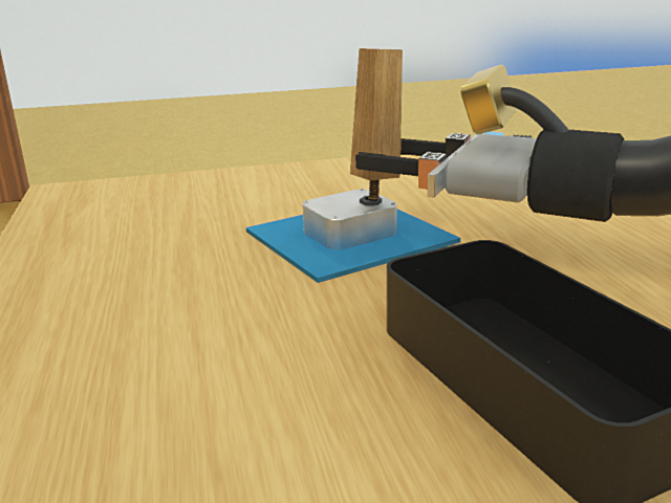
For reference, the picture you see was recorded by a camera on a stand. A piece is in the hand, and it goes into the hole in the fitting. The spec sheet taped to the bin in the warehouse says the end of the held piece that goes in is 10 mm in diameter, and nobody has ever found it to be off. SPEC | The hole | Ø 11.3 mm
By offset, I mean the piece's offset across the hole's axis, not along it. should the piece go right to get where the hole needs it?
no
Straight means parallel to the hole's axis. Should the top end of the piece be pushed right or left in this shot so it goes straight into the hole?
Left.
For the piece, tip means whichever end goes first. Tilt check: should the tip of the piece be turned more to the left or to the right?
right
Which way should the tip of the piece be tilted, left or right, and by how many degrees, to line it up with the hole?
Right, 3.0 degrees
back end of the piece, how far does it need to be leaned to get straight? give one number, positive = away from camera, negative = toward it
-6.0°
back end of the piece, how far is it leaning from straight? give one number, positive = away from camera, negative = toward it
+6.0°
